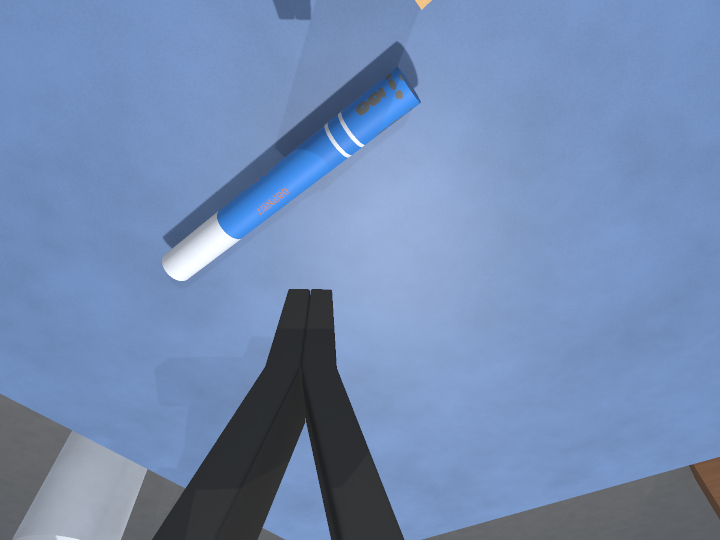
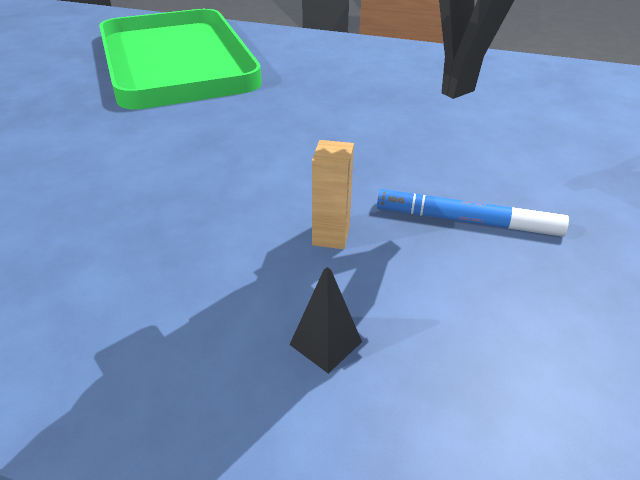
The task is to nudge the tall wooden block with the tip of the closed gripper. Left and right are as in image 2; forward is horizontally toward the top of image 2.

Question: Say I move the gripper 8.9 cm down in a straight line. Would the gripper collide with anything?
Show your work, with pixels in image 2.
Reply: Path of the gripper's tip: (458, 92) to (438, 200)
Height above the table: 10.0 cm to 1.0 cm
After 8.5 cm, a finger hits the marker at (431, 198).
Answer: Yes
